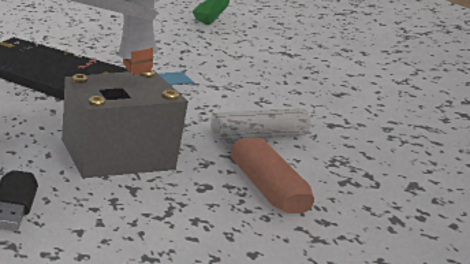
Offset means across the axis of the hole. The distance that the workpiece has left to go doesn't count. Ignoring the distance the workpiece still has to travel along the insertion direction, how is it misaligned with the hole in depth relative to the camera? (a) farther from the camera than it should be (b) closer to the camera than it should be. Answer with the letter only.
a
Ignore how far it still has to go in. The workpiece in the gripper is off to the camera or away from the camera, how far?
Away from the camera, 8.5 mm.
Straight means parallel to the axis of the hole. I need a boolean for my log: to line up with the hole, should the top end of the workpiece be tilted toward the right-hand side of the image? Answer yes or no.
yes
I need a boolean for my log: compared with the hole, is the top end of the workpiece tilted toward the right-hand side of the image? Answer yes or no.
no
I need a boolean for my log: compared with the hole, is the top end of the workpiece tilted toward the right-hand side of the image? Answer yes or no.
no
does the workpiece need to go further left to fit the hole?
yes
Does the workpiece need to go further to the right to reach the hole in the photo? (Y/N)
N
